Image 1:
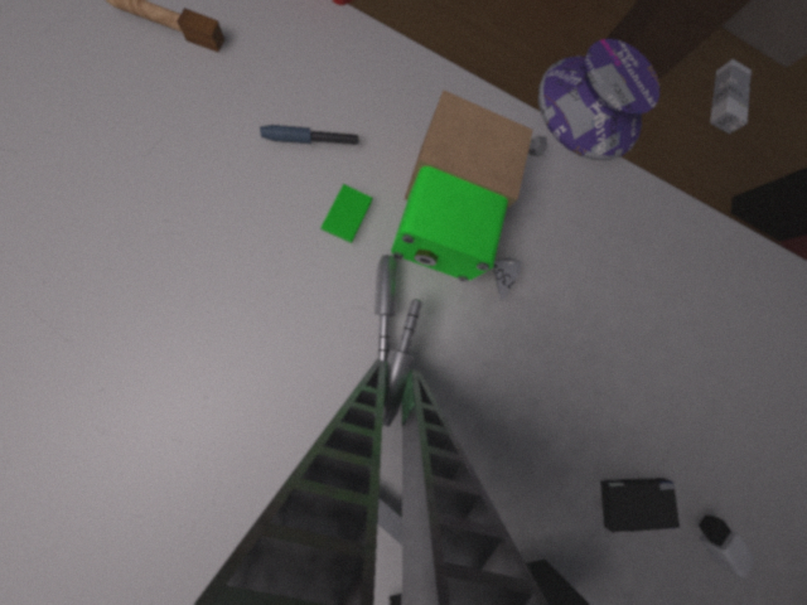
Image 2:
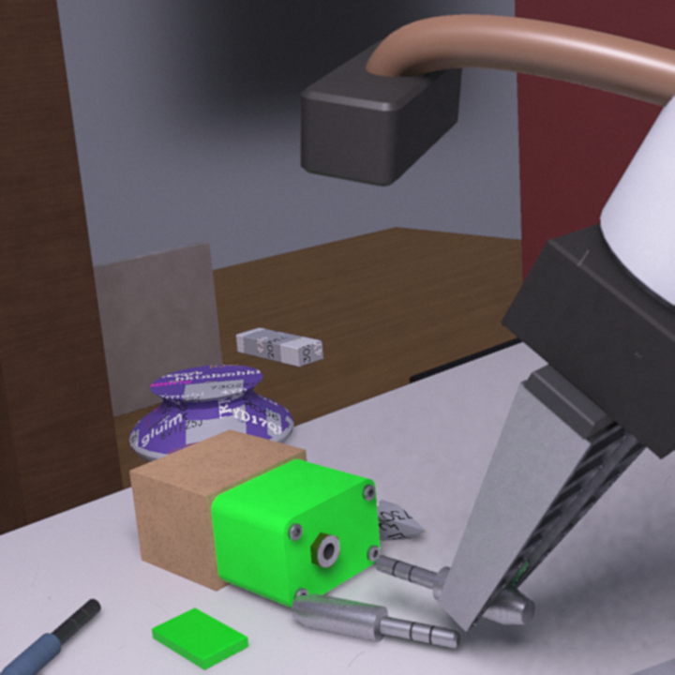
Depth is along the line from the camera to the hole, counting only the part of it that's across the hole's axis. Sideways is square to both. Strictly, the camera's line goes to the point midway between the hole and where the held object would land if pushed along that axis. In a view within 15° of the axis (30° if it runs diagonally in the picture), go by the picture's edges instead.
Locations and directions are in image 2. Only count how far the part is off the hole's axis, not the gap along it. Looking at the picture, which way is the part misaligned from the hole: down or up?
Up
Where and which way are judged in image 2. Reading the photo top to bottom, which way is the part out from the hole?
Toward the top
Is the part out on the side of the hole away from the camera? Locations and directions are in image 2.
Yes
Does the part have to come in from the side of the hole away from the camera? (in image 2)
Yes
